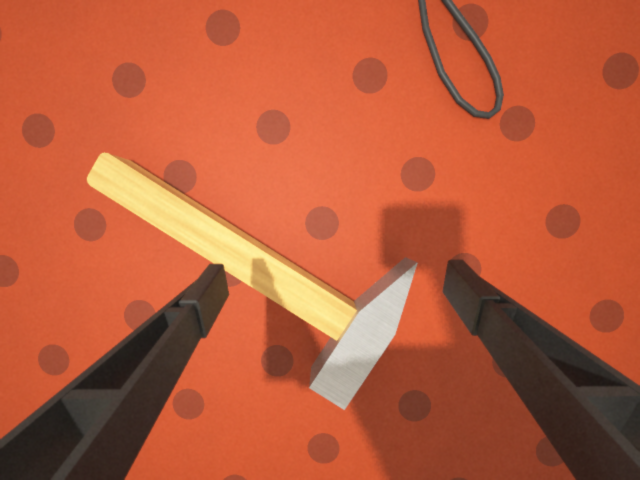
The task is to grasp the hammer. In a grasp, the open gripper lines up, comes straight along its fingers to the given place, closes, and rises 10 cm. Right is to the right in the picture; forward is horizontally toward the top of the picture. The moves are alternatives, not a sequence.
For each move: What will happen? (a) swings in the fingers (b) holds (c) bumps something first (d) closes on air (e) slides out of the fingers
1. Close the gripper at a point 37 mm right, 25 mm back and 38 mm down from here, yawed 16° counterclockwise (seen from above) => c
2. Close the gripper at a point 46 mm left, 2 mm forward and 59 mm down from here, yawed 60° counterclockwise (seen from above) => c
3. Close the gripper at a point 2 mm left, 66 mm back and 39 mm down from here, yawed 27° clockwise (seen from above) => b
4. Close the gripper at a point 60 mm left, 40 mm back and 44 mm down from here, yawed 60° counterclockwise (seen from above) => c
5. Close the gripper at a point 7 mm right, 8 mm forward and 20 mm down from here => d
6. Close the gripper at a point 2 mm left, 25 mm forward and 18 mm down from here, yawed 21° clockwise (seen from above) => d
